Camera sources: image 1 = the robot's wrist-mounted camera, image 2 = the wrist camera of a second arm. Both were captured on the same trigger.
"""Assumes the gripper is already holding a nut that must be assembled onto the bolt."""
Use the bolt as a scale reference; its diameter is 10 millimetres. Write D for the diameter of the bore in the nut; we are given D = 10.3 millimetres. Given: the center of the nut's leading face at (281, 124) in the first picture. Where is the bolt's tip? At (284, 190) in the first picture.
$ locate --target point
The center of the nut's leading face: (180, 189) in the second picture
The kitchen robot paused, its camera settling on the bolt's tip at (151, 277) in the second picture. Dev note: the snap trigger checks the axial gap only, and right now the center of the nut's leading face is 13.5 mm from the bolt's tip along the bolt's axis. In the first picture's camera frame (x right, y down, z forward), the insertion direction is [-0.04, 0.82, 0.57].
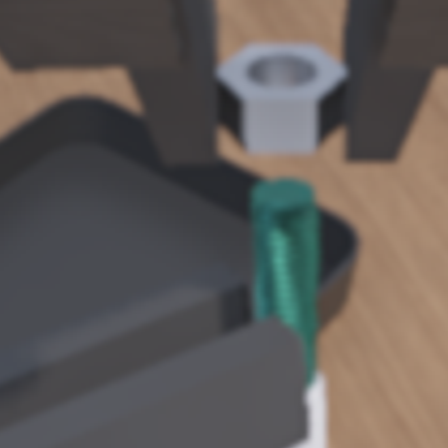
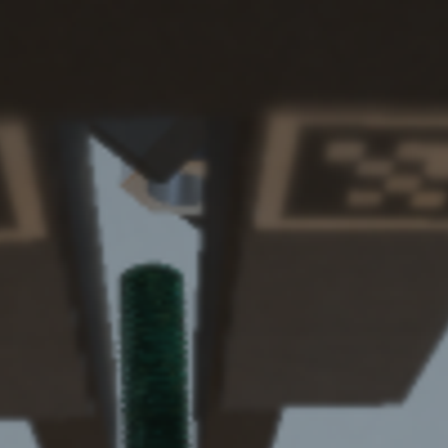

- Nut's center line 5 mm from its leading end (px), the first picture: (281, 93)
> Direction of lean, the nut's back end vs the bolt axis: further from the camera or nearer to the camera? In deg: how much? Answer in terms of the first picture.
Nearer, 6°
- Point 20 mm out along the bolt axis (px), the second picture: (148, 166)
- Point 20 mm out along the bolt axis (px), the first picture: (283, 66)
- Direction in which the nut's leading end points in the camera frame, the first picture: [-0.06, 0.76, 0.65]
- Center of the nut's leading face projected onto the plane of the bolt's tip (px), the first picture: (282, 208)
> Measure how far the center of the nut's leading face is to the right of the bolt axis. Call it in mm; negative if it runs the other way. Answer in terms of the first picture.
0
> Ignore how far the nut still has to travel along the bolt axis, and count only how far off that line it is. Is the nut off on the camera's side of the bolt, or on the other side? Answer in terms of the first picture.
the camera's side
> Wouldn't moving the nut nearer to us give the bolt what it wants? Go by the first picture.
No
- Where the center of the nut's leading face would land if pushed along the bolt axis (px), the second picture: (183, 266)
